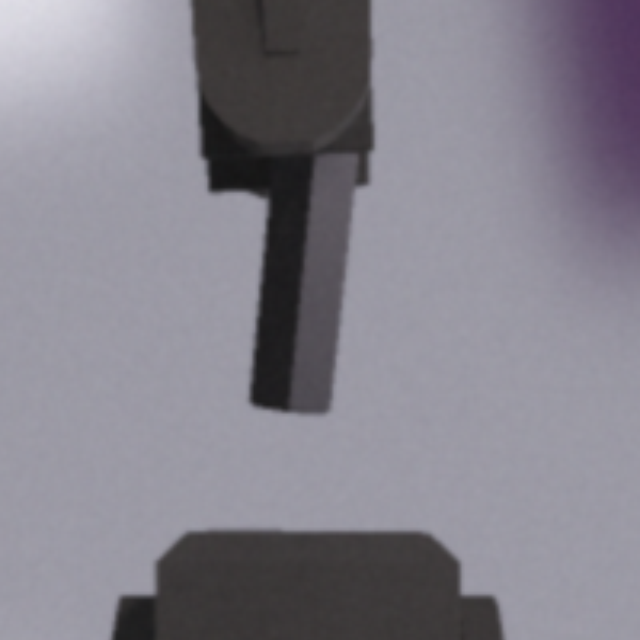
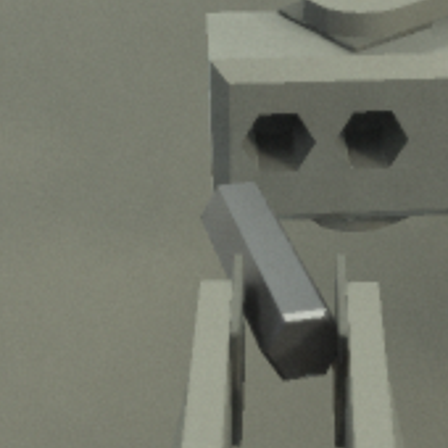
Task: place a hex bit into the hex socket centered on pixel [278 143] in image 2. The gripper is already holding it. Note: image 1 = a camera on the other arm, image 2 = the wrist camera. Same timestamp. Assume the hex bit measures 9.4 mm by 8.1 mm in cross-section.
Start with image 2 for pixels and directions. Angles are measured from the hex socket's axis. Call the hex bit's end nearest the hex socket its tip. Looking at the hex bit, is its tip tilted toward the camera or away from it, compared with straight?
away
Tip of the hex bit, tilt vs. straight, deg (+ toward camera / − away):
-5°
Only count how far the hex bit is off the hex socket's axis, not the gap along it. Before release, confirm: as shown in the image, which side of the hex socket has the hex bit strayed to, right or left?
Left
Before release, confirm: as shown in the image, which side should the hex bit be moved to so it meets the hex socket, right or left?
Right
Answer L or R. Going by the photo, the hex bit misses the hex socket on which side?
L
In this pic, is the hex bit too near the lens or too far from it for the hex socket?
Too far
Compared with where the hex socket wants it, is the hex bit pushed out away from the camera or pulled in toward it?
Pushed out
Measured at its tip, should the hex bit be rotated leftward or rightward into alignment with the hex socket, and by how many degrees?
Rightward, 10°
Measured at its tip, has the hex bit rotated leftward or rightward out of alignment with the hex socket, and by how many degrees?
Leftward, 10°
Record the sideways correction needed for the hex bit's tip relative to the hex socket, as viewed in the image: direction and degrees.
Right, 10°
